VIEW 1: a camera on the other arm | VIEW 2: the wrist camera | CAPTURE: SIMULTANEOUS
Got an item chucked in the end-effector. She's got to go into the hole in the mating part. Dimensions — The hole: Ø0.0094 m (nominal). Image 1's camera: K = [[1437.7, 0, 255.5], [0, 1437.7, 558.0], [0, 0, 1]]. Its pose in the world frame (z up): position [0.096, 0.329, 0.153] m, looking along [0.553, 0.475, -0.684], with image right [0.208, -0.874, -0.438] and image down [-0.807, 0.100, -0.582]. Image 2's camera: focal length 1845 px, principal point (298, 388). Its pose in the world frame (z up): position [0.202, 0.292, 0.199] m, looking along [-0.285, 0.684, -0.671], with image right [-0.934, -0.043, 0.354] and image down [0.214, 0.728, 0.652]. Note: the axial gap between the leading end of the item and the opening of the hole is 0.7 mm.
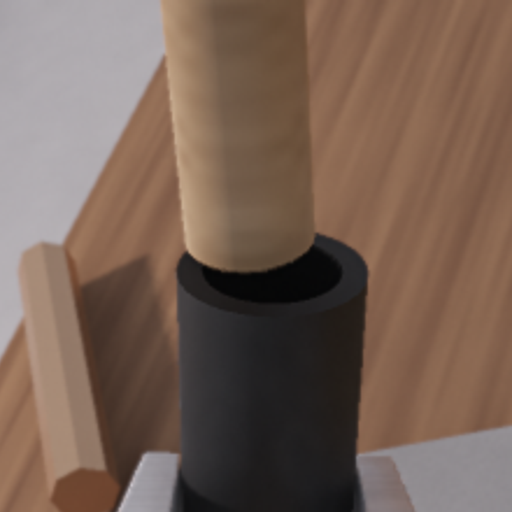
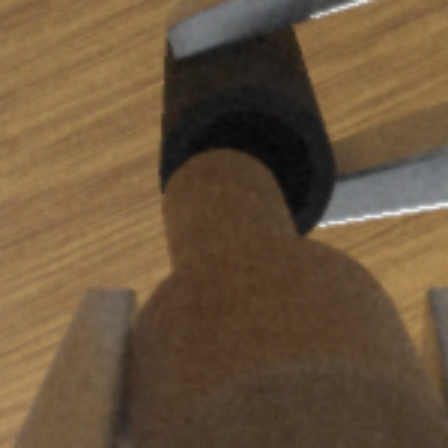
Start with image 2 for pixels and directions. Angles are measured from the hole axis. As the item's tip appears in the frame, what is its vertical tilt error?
Tip tilted up
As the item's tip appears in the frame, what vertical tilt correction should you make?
Tip tilted down
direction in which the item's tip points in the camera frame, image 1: [0.06, 0.75, 0.66]
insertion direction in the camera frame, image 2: [-0.06, -0.35, 0.93]
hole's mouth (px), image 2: (247, 174)
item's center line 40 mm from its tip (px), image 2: (289, 444)
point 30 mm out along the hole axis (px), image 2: (264, 303)
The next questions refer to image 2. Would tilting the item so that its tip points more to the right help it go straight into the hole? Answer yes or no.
yes
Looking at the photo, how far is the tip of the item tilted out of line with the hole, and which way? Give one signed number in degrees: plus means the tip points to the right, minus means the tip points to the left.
-4°
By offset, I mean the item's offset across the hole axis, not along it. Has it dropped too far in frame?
Yes
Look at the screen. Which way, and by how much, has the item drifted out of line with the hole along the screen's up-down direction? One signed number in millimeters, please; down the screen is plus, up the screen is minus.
+2 mm
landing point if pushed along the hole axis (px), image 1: (250, 252)
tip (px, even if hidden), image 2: (221, 206)
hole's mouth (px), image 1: (272, 269)
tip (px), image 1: (250, 242)
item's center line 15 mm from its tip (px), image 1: (234, 21)
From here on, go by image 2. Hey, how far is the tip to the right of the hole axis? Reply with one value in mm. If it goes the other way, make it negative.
-2
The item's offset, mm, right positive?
-2 mm
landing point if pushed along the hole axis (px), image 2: (221, 203)
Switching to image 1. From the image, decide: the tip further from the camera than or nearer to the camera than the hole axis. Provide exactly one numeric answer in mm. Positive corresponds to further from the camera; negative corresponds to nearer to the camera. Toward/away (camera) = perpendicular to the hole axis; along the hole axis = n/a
2
